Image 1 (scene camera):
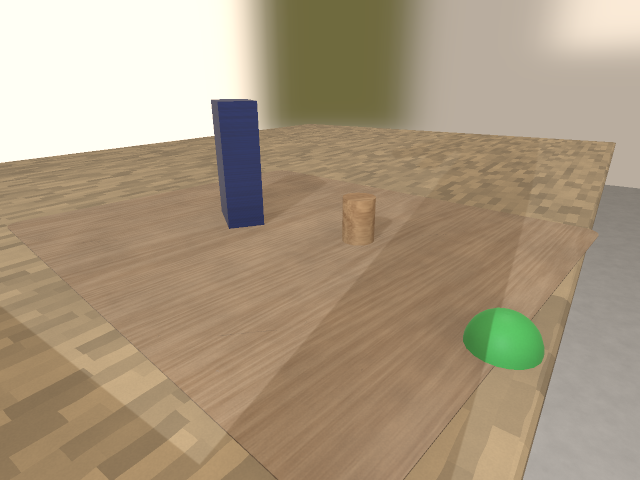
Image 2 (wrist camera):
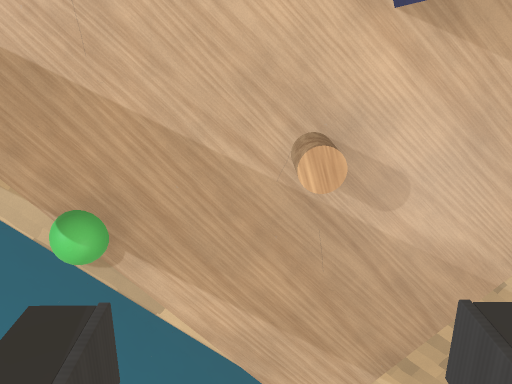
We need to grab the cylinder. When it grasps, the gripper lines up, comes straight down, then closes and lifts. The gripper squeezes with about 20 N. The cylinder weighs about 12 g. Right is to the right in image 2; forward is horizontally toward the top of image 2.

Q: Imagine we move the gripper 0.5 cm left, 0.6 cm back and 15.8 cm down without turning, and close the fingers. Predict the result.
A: A finger hits the cylinder on the way in.

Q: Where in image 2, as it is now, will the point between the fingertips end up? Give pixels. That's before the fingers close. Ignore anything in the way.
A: [253, 167]

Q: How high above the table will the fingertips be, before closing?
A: 2.2 cm
